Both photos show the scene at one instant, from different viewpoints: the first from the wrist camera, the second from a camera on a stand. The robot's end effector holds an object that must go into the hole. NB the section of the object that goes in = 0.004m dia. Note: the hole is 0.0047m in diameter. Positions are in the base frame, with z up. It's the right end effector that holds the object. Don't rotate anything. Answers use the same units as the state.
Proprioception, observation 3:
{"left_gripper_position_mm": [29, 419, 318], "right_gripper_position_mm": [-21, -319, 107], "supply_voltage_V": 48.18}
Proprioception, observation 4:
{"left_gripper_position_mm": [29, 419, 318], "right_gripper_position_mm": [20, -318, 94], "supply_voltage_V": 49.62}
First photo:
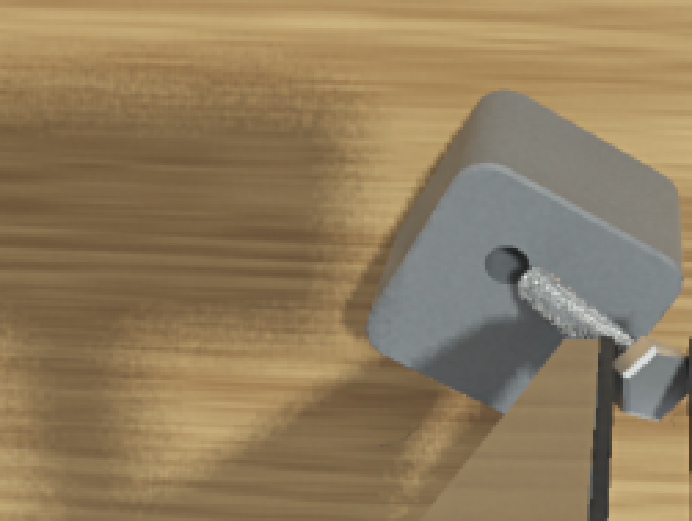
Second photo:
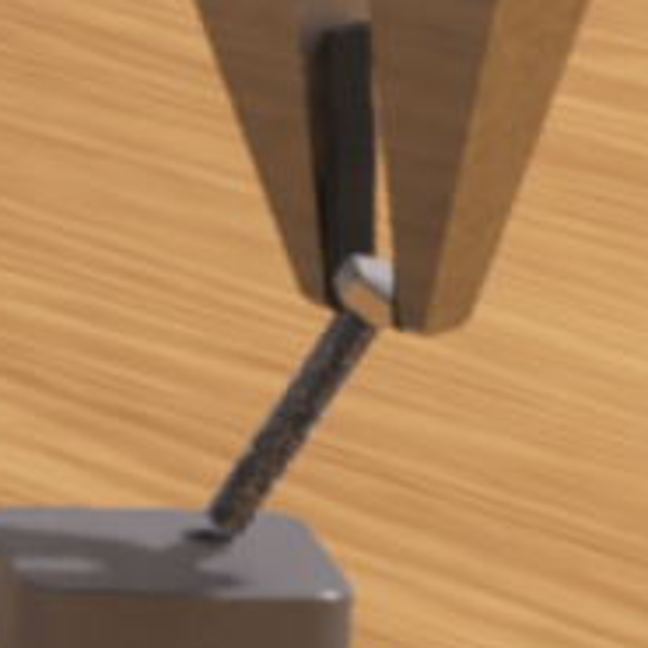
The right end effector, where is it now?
[20, -318, 94]

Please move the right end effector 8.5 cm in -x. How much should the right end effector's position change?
[-85, 0, 0]

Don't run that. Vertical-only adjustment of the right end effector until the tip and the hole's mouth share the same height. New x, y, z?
[20, -318, 92]
